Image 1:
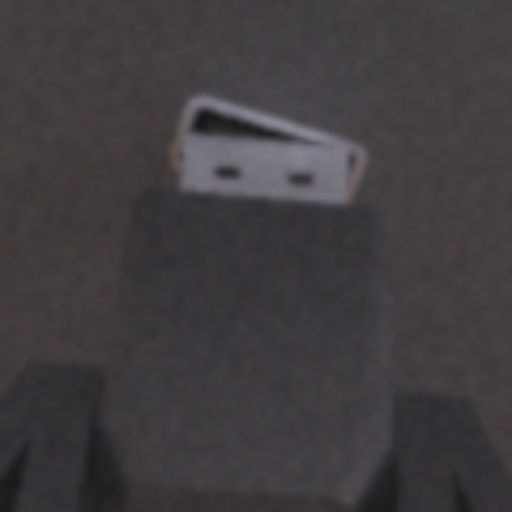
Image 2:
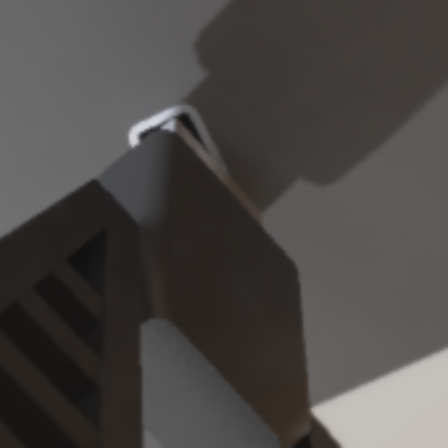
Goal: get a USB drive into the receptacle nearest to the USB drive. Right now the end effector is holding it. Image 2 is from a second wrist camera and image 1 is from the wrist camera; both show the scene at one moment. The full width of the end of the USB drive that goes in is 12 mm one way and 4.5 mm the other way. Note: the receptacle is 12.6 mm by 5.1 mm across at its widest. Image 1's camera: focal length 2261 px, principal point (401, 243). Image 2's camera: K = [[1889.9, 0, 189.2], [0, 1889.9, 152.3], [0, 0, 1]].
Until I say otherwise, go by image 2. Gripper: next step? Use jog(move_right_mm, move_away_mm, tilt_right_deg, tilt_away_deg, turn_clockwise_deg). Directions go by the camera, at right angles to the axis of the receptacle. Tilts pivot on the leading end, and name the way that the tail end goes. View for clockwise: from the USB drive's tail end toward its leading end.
jog(-0.6, 0.3, 0, 0, 14)
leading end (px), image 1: (264, 165)
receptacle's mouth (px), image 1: (268, 157)
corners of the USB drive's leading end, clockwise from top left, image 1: (185, 132), (347, 146), (341, 198), (182, 185)
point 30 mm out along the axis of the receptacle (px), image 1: (250, 379)
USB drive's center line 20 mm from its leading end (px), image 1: (254, 306)
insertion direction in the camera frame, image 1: [-0.01, -0.50, 0.87]
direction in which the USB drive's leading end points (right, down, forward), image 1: [-0.02, -0.50, 0.86]
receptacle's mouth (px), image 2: (193, 183)
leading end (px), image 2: (200, 181)
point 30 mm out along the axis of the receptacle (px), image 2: (185, 321)
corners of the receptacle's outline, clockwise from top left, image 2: (135, 134), (186, 109), (250, 230), (199, 254)
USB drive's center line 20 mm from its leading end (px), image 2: (196, 265)
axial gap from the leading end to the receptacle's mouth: 0.2 mm
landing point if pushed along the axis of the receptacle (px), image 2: (200, 180)
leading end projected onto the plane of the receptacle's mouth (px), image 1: (264, 164)
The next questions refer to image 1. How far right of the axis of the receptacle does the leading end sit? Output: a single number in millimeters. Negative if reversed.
-0.2
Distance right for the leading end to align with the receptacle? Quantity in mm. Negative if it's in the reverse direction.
0.2
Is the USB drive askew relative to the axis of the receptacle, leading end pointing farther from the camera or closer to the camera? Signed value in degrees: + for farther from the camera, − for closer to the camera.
0
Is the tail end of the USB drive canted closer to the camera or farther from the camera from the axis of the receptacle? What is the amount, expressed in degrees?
0°
